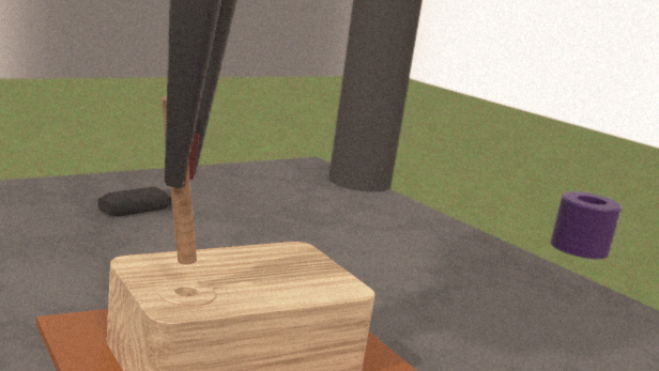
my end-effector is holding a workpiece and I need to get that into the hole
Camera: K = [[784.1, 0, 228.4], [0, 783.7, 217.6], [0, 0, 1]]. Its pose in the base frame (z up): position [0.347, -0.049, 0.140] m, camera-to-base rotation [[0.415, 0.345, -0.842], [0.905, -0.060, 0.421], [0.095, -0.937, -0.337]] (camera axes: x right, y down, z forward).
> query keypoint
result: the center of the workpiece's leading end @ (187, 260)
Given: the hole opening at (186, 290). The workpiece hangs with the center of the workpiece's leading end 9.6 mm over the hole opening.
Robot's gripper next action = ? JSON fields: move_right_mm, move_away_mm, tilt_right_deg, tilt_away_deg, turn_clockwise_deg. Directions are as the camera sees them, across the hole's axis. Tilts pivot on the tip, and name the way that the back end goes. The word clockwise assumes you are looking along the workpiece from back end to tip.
{"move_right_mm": 0.7, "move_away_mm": -1.9, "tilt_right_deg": 9, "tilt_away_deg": 4, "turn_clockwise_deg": 0}
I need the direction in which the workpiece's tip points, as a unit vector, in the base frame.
[-0.01, 0.18, -0.98]
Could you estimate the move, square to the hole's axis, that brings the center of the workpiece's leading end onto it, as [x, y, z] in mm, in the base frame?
[2.0, -0.2, 0.0]
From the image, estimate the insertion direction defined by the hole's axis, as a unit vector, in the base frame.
[0.00, 0.00, -1.00]
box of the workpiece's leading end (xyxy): [177, 255, 197, 264]
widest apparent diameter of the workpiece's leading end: 19 px
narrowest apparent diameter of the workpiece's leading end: 9 px
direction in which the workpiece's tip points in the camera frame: [0.06, 0.91, 0.41]
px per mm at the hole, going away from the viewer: 1.4
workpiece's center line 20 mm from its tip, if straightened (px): (192, 199)
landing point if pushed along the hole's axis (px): (185, 287)
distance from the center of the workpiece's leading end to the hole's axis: 2.1 mm
